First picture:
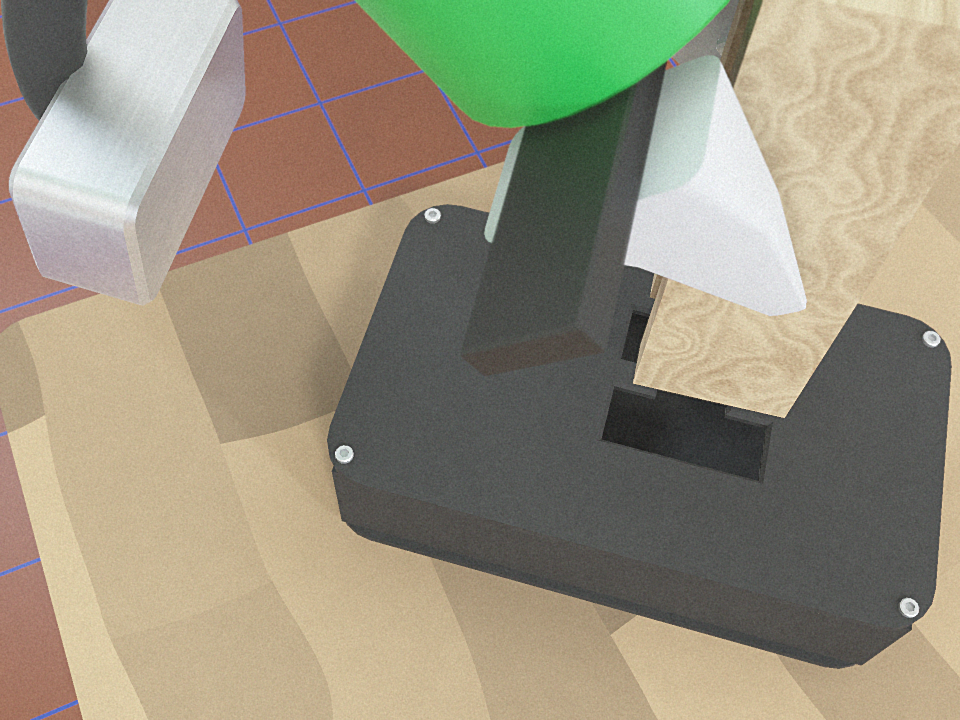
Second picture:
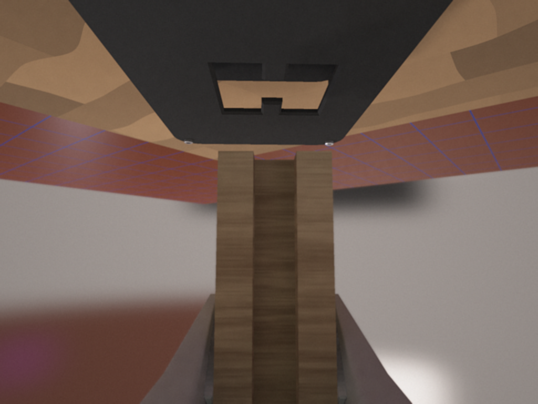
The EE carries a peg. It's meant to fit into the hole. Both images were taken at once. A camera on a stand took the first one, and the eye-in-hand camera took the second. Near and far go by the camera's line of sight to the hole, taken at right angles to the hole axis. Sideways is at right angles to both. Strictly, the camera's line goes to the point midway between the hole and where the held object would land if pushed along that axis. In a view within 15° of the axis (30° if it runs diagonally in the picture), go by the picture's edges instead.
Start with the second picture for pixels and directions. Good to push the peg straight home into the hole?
Yes. It's lined up and straight, so guide it straight in.
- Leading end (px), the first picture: [718, 336]
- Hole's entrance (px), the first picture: [694, 390]
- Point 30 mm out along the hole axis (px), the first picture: [724, 323]
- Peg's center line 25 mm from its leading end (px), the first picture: [747, 271]
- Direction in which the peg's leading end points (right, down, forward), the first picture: [-0.04, 0.49, 0.87]
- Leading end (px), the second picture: [274, 164]
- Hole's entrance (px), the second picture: [272, 93]
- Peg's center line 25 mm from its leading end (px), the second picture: [274, 242]
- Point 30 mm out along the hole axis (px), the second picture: [273, 182]
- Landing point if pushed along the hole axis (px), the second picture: [274, 93]
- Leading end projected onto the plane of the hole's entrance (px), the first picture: [694, 388]
